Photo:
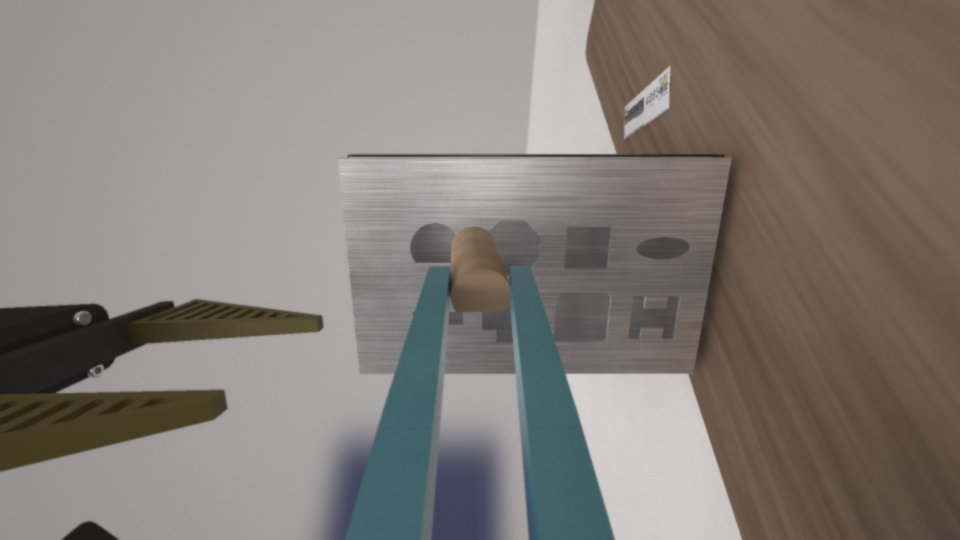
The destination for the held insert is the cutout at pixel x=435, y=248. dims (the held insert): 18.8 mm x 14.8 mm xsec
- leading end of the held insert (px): [473, 248]
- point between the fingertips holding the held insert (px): [480, 274]
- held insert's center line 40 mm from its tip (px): [479, 287]
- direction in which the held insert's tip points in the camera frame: [-0.07, -0.37, 0.93]
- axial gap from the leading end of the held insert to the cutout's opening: 5.5 mm
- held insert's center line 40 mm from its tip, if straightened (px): [471, 277]
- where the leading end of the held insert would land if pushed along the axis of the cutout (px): [473, 245]
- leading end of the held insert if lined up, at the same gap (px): [434, 251]

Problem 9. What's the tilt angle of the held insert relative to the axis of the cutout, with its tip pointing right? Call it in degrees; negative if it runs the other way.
-4

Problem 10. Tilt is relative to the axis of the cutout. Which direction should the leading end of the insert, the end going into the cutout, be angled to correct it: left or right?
right

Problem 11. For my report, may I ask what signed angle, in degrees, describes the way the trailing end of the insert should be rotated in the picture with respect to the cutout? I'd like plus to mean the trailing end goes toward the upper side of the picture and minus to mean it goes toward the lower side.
+5°

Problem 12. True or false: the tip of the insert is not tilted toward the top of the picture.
False

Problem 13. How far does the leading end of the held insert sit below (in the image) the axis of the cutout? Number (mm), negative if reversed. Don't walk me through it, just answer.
-1.4
